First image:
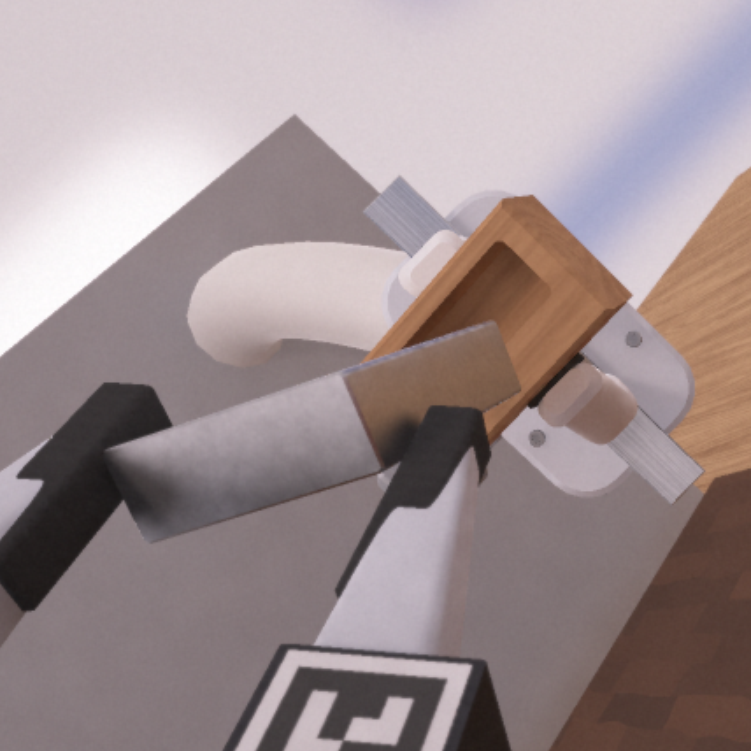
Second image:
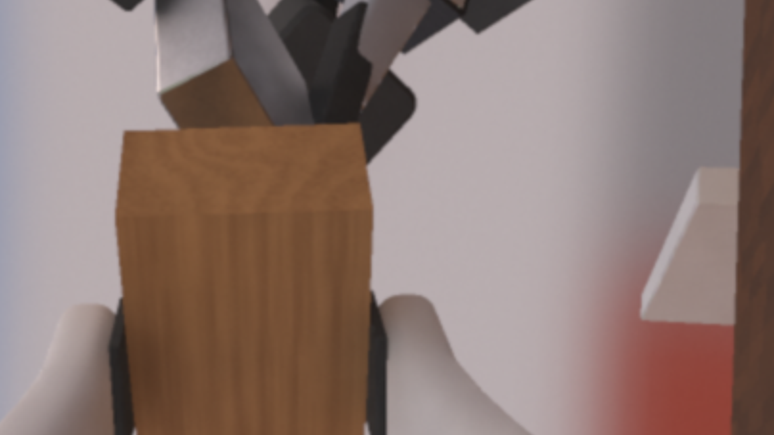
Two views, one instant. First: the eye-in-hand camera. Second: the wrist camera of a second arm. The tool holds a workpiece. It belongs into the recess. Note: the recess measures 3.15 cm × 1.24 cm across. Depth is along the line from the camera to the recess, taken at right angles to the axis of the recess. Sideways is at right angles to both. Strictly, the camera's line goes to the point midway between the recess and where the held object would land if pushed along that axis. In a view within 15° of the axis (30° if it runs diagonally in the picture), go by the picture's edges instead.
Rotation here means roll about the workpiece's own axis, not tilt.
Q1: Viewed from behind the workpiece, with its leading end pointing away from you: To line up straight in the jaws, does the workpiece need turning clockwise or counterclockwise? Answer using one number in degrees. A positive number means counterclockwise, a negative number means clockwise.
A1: -21
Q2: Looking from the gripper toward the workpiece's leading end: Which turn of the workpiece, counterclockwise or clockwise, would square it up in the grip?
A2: Clockwise
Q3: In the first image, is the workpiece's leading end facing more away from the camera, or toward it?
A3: Away
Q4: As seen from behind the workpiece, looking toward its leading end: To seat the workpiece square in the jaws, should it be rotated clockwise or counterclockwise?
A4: Clockwise
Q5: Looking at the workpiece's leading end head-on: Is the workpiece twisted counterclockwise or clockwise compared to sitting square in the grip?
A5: Clockwise
